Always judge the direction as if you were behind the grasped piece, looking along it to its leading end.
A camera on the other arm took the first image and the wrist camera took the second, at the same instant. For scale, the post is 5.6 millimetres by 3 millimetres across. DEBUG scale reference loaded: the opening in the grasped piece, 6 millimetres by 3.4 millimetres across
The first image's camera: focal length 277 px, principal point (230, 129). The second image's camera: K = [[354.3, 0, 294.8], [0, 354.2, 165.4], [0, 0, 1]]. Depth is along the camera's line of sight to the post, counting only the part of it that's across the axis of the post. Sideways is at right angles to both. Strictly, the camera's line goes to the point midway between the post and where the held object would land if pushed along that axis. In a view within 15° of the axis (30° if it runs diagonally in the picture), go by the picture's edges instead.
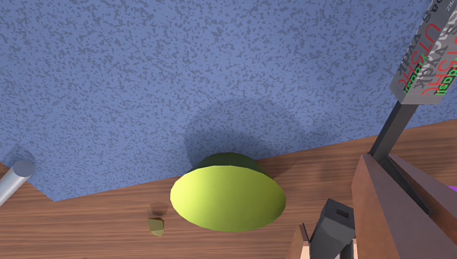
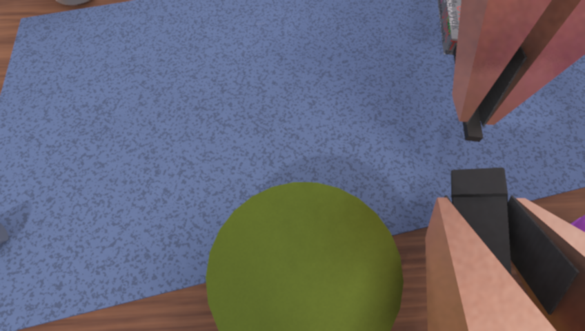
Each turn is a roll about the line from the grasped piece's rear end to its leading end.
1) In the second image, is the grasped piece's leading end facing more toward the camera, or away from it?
away
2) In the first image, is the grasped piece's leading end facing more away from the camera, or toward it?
toward
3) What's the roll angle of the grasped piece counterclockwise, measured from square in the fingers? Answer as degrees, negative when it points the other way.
24
